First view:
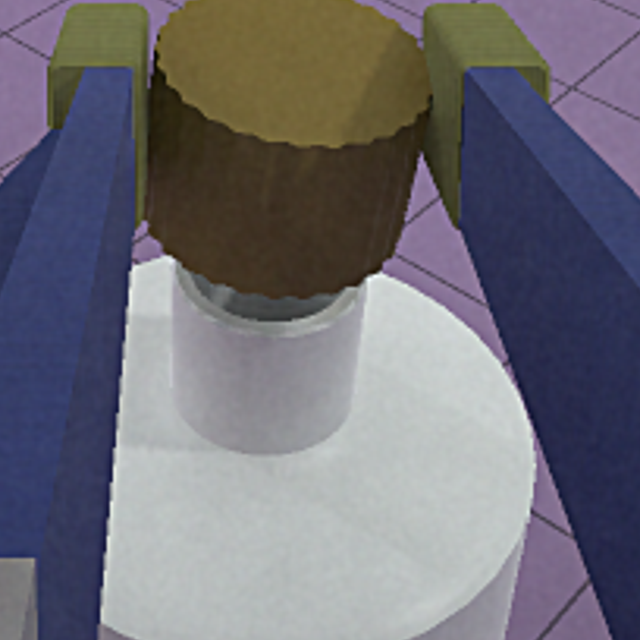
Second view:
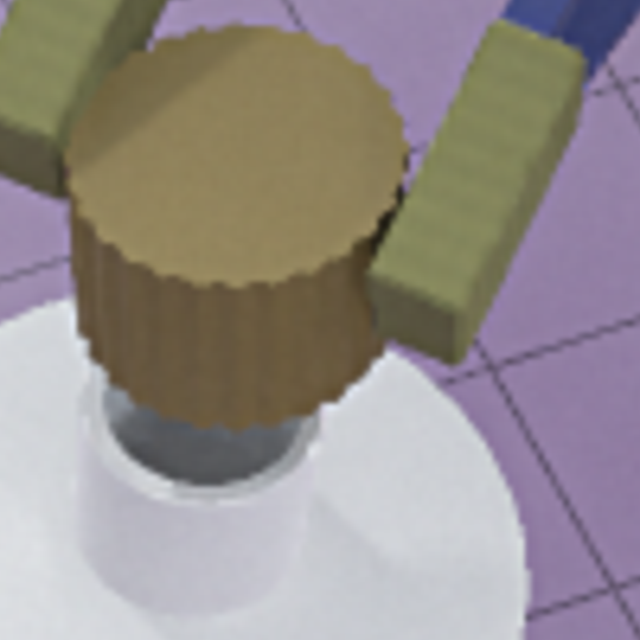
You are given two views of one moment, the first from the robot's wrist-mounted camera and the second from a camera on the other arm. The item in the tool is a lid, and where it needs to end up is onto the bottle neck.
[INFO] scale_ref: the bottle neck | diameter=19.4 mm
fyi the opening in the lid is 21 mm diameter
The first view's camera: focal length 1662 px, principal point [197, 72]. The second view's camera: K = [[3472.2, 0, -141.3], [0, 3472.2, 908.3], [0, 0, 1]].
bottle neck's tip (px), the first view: [269, 265]
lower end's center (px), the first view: [270, 207]
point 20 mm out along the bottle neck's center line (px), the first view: [279, 102]
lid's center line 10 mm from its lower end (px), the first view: [284, 122]
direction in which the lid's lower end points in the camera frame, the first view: [-0.11, 0.81, 0.57]
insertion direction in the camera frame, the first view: [-0.02, 0.81, 0.58]
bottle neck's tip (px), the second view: [203, 402]
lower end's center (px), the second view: [236, 299]
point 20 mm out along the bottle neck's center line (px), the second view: [223, 245]
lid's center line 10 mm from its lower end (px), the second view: [236, 214]
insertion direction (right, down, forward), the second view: [0.01, 0.45, 0.89]
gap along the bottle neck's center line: 10.0 mm
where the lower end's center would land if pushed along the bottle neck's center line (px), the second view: [225, 376]
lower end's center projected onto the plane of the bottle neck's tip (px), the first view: [265, 286]
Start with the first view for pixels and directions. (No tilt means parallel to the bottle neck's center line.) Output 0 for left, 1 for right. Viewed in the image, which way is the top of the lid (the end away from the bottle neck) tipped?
1
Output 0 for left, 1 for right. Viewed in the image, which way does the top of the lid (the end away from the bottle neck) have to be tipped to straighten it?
0
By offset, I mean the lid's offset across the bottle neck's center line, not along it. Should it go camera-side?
No.
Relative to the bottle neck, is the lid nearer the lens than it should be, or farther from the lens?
Nearer
